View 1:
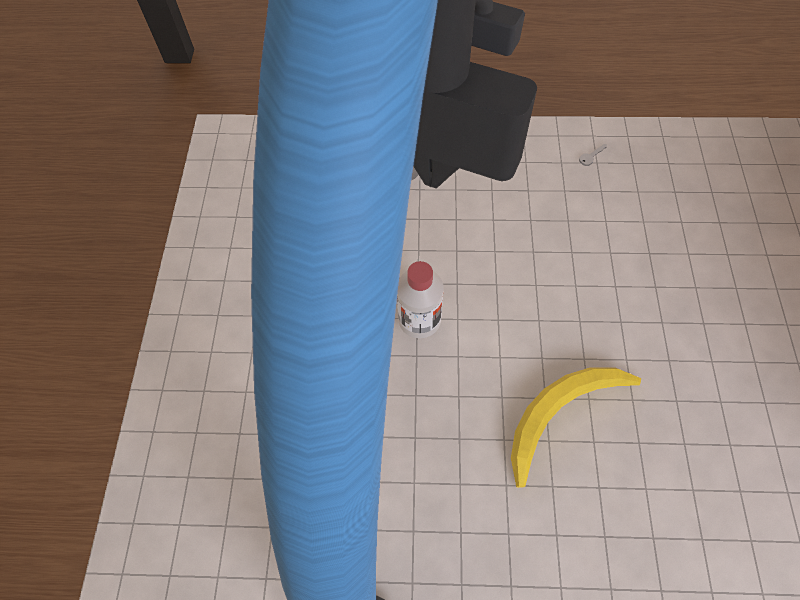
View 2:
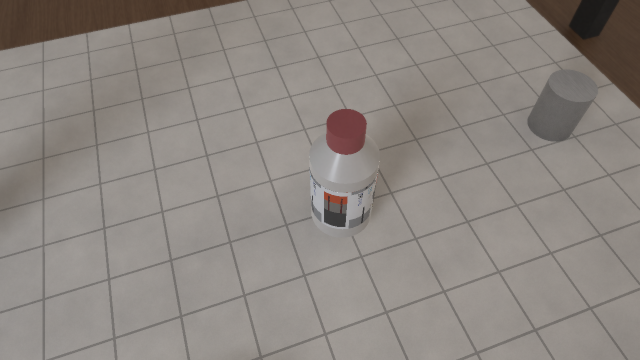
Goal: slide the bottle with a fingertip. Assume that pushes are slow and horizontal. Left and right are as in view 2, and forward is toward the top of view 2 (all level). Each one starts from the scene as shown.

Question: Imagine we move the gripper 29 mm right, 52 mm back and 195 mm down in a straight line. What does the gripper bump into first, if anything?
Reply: Nothing

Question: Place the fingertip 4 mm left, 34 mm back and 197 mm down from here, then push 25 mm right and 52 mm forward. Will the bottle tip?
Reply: Yes.

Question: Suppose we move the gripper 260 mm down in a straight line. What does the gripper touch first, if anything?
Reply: The bottle

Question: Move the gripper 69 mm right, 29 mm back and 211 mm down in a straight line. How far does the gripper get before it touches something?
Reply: All the way
